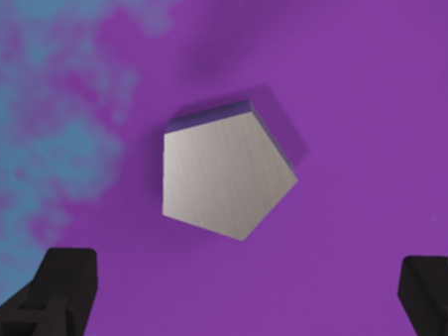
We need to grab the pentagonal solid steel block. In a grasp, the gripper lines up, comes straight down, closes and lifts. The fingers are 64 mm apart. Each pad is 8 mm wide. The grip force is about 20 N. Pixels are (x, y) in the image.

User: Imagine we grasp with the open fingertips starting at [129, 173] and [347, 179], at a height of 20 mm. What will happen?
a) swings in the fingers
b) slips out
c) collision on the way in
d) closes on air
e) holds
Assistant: d
